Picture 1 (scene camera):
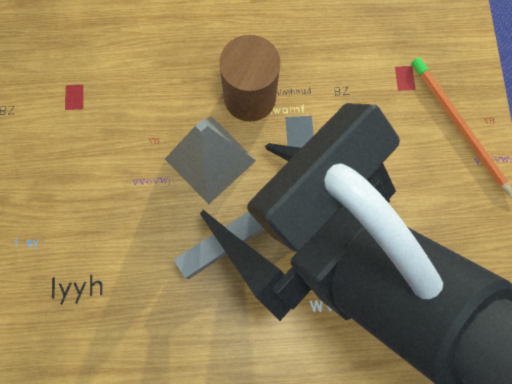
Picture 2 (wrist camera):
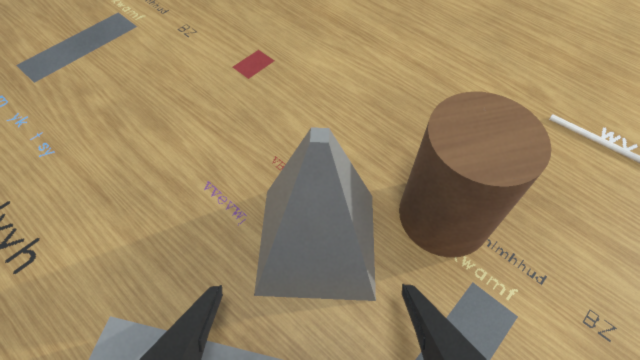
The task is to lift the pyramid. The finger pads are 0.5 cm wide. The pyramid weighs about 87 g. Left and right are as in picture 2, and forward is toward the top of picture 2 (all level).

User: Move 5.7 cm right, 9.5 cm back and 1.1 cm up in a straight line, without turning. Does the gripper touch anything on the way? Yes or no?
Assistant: No
